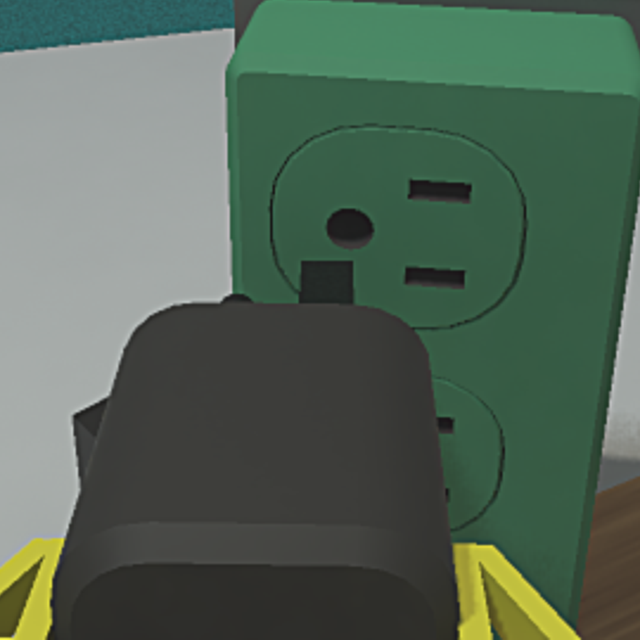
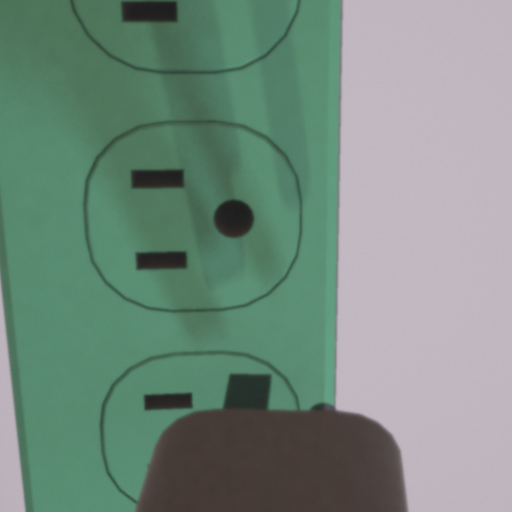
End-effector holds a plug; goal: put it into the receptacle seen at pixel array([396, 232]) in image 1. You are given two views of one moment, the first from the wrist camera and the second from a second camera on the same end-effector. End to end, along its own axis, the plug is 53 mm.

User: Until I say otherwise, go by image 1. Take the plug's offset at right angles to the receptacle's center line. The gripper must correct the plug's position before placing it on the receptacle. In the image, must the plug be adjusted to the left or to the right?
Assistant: To the right
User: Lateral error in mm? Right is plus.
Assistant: -12 mm
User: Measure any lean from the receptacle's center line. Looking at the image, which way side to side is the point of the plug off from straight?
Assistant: Left
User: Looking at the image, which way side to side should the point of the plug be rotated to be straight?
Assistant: Right
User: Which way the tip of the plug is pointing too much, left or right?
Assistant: It points too much to the left.
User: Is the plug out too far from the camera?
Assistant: Yes
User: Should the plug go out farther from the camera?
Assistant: No
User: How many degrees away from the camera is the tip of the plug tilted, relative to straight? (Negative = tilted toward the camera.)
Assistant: 4.3°
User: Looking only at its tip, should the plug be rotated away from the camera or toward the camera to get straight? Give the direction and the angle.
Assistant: Toward the camera, 4.3°
